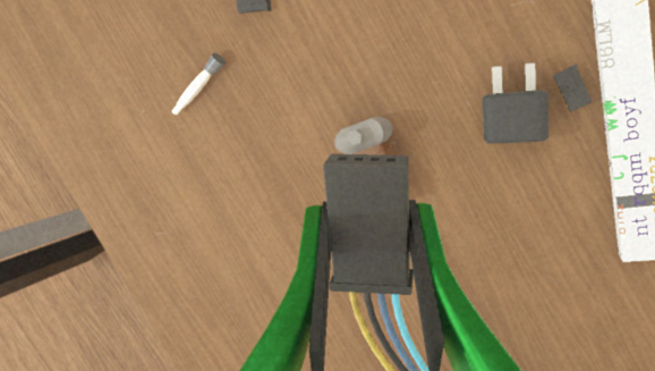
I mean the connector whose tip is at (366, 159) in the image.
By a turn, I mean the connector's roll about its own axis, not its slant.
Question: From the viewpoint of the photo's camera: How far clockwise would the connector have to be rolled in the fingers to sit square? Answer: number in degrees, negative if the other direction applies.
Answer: -11.5
